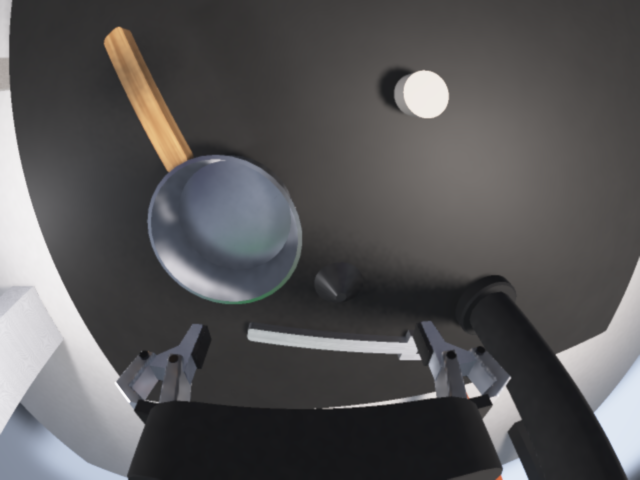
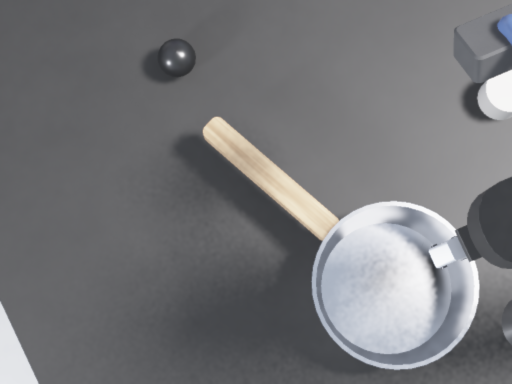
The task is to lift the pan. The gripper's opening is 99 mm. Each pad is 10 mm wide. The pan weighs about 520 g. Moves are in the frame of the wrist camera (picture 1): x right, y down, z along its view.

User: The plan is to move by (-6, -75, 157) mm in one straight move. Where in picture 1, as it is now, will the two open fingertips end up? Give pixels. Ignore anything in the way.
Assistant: (261, 209) and (359, 208)

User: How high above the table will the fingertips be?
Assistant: -6 mm

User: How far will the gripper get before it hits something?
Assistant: About 165 mm

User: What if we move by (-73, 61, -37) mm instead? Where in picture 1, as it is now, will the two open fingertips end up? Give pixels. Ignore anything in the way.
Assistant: (84, 437) and (257, 479)

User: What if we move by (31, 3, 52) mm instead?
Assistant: (285, 314) and (432, 308)

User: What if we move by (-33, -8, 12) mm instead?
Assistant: (162, 306) and (345, 310)
